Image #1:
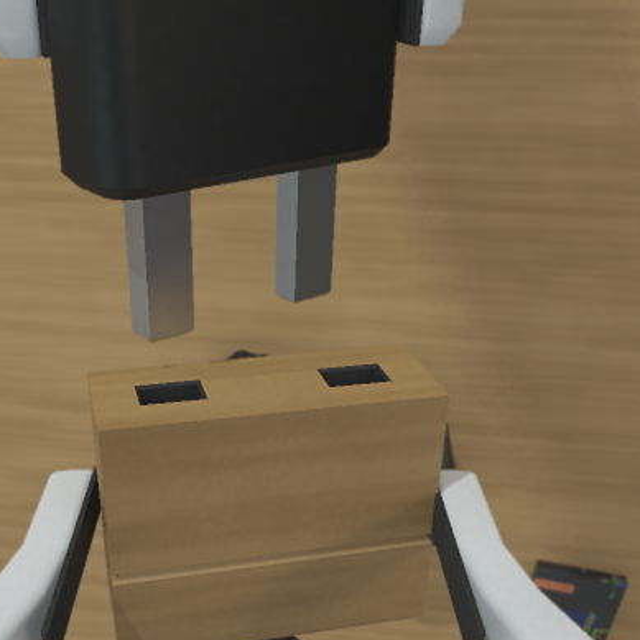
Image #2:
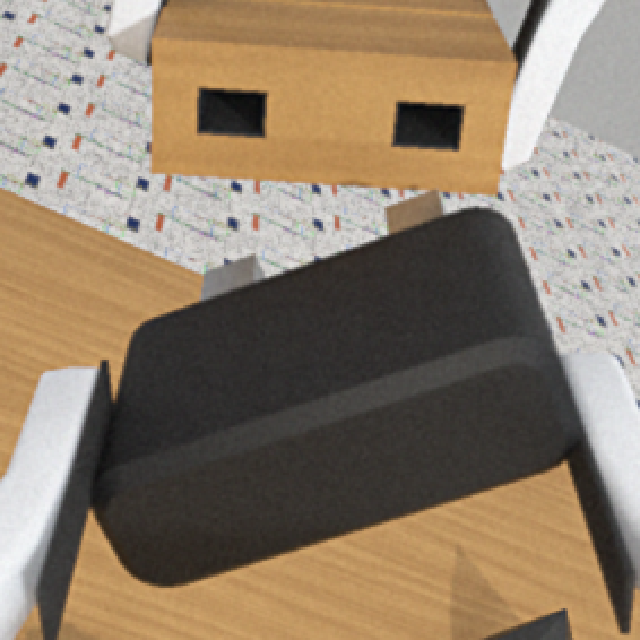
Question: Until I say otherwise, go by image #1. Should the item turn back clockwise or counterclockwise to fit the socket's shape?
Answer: clockwise
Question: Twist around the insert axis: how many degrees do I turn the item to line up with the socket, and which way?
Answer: 25°, clockwise
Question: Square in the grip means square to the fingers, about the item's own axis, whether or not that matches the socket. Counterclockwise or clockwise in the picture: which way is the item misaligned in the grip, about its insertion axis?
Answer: counterclockwise
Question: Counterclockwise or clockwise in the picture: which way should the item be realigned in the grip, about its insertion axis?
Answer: clockwise
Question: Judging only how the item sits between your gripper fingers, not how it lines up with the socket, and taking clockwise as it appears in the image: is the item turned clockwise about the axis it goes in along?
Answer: No
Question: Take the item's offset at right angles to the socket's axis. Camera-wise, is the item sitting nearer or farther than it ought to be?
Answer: farther
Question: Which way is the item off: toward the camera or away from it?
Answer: Away from the camera, 13 mm.
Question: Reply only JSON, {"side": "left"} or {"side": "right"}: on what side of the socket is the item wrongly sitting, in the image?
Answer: {"side": "left"}
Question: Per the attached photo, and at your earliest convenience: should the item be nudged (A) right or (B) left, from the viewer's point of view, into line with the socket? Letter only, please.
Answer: A
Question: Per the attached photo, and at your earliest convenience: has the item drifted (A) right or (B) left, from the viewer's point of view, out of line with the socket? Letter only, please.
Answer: B
